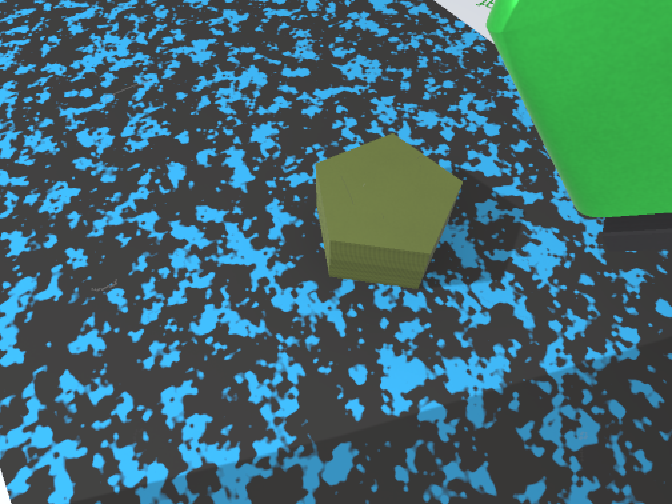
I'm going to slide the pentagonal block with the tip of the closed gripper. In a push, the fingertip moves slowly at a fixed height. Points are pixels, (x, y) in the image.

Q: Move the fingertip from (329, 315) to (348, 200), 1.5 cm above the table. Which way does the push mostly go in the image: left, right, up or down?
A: up

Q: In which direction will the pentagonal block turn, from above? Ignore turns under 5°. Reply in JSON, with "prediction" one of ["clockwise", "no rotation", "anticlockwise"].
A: {"prediction": "clockwise"}
